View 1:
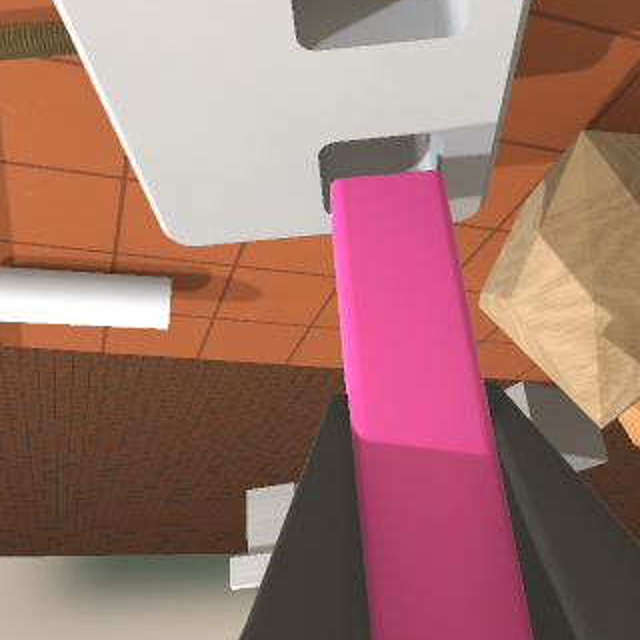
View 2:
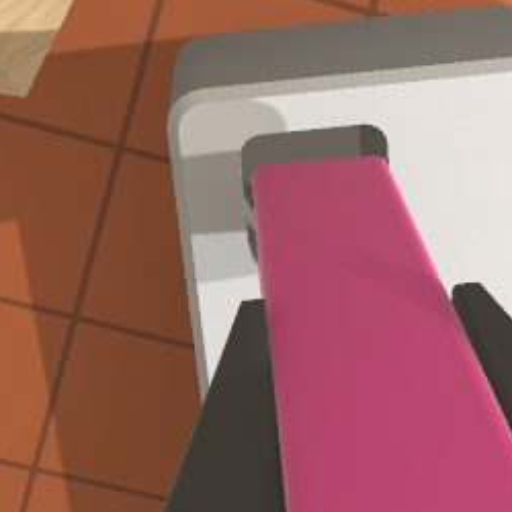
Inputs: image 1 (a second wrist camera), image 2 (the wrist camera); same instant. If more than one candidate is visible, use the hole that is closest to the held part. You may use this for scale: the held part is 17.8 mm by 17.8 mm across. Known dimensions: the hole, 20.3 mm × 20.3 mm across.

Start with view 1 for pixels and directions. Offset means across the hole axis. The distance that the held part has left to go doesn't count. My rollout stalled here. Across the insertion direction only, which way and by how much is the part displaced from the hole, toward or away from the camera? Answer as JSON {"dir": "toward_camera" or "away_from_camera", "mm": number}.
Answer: {"dir": "toward_camera", "mm": 0.6}
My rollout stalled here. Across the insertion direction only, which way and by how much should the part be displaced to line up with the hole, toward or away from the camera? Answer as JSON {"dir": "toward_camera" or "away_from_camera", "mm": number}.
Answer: {"dir": "away_from_camera", "mm": 0.6}
